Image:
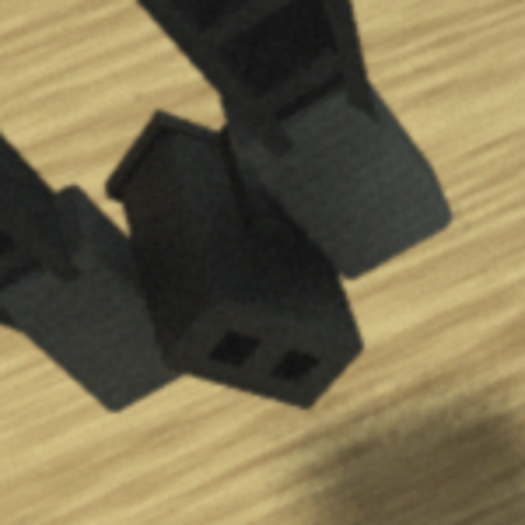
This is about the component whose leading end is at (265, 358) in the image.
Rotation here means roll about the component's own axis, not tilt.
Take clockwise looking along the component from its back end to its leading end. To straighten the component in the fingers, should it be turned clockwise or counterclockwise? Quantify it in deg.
Counterclockwise, 26°
